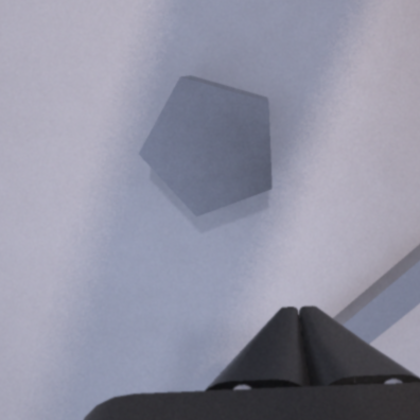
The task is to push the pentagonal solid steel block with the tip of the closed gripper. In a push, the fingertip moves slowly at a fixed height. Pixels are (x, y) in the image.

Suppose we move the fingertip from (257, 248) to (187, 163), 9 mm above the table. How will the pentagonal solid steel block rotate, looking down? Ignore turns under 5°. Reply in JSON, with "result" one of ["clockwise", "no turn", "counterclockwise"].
{"result": "clockwise"}
